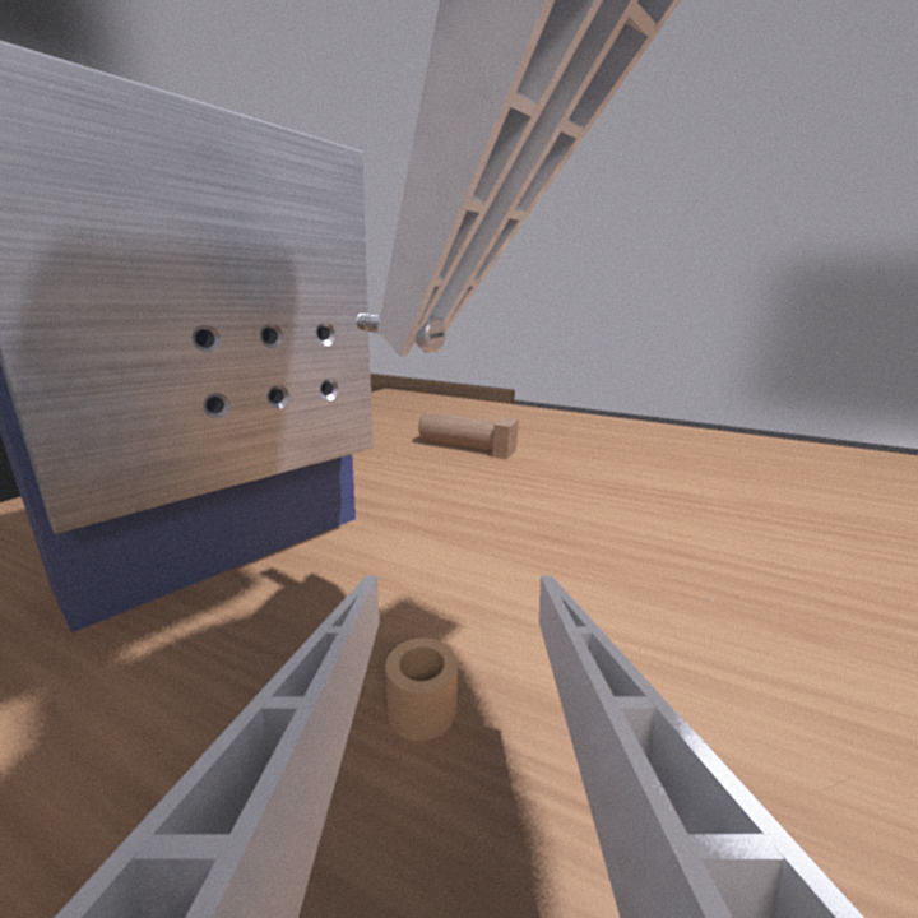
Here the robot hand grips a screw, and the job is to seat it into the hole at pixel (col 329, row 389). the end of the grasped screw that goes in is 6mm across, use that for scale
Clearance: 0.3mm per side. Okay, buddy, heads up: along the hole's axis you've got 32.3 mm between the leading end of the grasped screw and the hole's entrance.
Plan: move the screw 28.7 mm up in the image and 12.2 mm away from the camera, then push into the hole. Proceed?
No. That move goes the wrong way. Swing the screw's rear end 2.1° up in the image and 8.0° toward the camera, pivoting on its tip. Shift the screw 28.7 mm down in the image and 12.2 mm away from the camera. Then push it straight in.
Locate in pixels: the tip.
(361, 321)
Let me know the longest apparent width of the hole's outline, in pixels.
15 px
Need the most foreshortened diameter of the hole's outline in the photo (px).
13 px
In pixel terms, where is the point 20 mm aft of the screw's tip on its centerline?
(403, 329)
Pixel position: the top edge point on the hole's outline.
(330, 382)
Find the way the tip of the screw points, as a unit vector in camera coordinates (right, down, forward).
[-0.82, -0.28, 0.49]
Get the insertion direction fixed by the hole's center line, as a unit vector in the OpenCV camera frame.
[-0.75, -0.25, 0.61]
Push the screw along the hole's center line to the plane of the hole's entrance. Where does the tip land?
(313, 316)
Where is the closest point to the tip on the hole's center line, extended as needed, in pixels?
(375, 401)
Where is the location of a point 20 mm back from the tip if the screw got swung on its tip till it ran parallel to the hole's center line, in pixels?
(398, 325)
